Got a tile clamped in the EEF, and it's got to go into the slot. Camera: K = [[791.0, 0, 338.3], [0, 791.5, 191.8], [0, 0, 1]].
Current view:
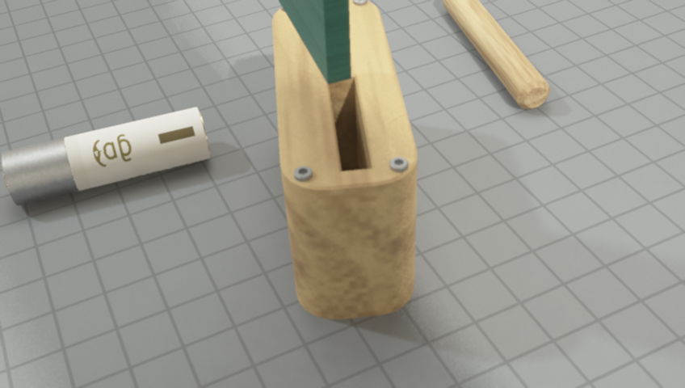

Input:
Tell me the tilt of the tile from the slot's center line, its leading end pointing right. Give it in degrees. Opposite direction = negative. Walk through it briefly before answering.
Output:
Leading end at (312, 38)
10 mm back along its center line: (310, 4)
If it were straight, that would be at (310, 2)
The difference has a component of 0.4 px right
At about 4.03 px/mm, that's 0.4 / 4.03 = 0.1 mm
Its rear end leans asin(0.1 / 10) = 1° that way, so its leading end points left
Final answer: -1
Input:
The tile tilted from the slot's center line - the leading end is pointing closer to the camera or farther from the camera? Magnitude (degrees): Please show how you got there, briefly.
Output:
Leading end at (312, 38)
10 mm back along its center line: (310, 4)
If it were straight, that would be at (310, 2)
The difference has a component of 1.5 px closer to the camera
At about 1.95 px/mm, that's 1.5 / 1.95 = 0.8 mm
Its rear end leans asin(0.8 / 10) = 5° that way, so its leading end points farther from the camera
Final answer: 5° farther
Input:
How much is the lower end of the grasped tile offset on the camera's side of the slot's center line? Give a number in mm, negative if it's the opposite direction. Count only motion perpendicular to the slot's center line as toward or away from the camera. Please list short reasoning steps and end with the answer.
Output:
Leading end at (312, 38), slot at (348, 118)
Gap along the axis ≈ 19.2 mm
Pushed straight in, it lands at (317, 99)
Its miss has a component of 21.2 px farther from the camera
Scale that way ≈ 2.18 px/mm
Offset = 21.2 / 2.18 = 9.7 mm
Final answer: -9.7
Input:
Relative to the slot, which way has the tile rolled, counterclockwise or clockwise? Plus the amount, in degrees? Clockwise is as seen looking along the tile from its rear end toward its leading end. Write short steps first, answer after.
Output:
Across its leading end, its midline runs from (301, 40) to (324, 35)
Matched to the slot, that would run from (301, 39) to (324, 37)
So it's rolled about 15° counterclockwise
Final answer: 15° counterclockwise
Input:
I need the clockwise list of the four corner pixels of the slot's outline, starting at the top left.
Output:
(327, 77), (354, 75), (372, 167), (341, 170)
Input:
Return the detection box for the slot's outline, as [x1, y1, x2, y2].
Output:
[327, 75, 372, 170]
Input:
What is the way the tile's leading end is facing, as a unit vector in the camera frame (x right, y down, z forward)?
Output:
[0.03, 0.70, 0.72]
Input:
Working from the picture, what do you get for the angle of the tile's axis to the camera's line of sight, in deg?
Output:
55
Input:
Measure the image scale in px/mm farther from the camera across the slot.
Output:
2.3
